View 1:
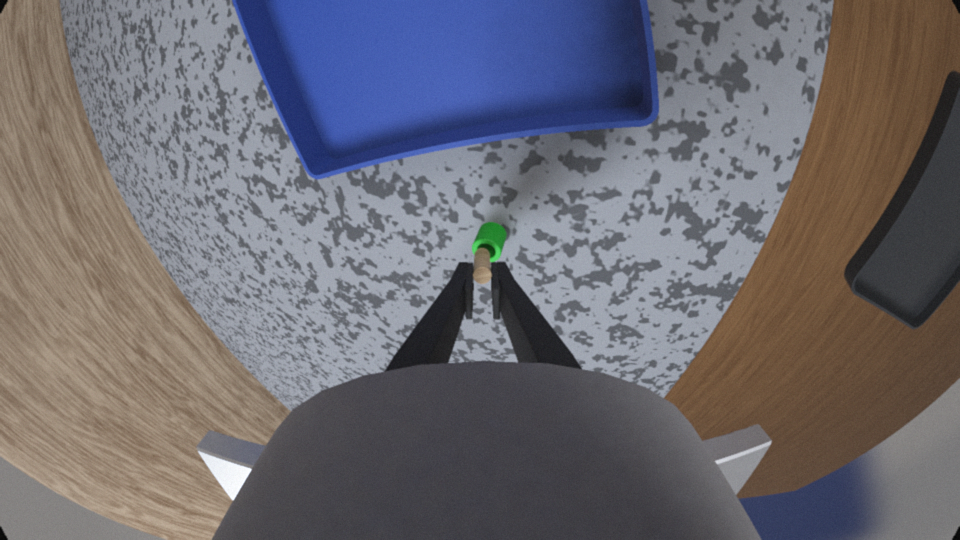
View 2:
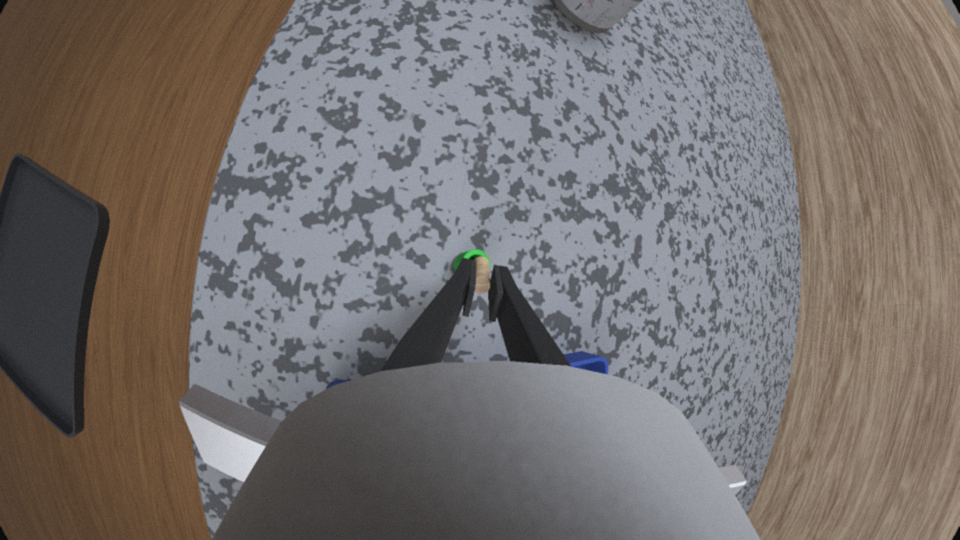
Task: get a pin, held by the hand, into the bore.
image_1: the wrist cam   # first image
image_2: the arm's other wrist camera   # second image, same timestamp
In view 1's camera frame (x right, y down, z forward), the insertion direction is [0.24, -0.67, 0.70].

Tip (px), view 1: x=482, y=255
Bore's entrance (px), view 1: x=486, y=251
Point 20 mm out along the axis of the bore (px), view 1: x=476, y=278
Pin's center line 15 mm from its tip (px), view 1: x=482, y=264
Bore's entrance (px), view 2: x=476, y=264
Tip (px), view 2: x=481, y=263
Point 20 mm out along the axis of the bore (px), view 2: x=490, y=262
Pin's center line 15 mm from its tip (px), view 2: x=481, y=273
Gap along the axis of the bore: 3 mm
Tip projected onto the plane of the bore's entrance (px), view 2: x=479, y=264
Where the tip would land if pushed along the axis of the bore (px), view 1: x=483, y=251
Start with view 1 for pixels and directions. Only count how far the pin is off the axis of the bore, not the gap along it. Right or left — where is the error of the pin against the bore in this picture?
Left
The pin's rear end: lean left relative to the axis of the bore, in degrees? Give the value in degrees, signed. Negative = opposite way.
-6
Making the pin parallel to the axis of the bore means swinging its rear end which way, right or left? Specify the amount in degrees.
6° left
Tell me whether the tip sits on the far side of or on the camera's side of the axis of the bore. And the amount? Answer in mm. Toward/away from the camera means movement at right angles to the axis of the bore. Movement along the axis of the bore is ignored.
1 mm to the far side
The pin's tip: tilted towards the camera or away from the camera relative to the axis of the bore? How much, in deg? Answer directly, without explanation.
28° away
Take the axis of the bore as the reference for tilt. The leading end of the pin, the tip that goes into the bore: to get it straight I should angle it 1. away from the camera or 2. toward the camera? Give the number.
2
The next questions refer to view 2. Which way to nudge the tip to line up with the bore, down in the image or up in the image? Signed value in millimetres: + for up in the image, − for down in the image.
0
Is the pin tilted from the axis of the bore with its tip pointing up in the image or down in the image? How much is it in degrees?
18° up
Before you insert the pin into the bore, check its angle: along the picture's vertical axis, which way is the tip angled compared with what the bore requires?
Up
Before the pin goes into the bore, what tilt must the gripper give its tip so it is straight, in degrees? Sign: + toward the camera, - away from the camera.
+22°
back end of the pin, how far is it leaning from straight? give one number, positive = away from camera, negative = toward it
-22°
